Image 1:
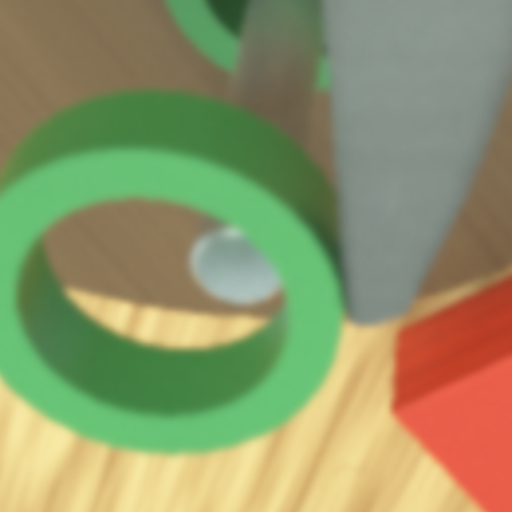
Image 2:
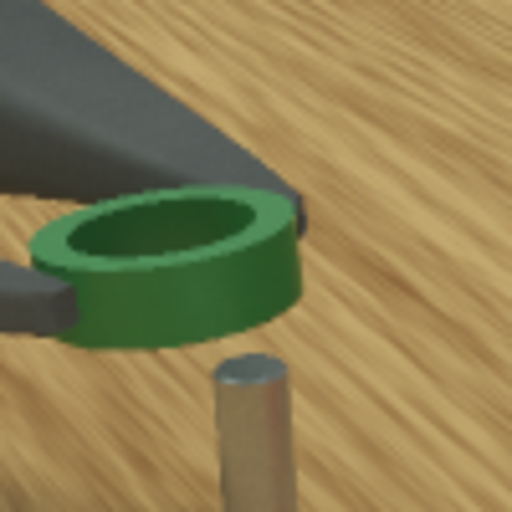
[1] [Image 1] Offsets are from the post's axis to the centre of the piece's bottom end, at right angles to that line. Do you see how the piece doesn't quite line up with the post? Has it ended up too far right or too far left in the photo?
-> It's ended up too far left.
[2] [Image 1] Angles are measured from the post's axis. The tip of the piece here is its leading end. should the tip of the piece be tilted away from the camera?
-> no
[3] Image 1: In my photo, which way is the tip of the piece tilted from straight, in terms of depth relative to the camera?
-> Away from the camera
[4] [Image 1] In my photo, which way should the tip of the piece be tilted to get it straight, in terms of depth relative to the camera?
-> Toward the camera
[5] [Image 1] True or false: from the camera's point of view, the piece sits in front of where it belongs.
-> True
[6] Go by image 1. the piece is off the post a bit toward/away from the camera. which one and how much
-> toward, 6.1 mm
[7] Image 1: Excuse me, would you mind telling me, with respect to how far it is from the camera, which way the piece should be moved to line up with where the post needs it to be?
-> Farther from the camera
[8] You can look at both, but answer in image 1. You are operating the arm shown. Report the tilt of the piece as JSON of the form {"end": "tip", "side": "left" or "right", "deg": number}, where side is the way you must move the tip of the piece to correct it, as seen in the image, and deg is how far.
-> {"end": "tip", "side": "left", "deg": 2}
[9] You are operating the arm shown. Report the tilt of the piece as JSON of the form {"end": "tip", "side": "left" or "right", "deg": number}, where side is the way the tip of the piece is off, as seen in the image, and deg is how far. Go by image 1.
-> {"end": "tip", "side": "right", "deg": 2}
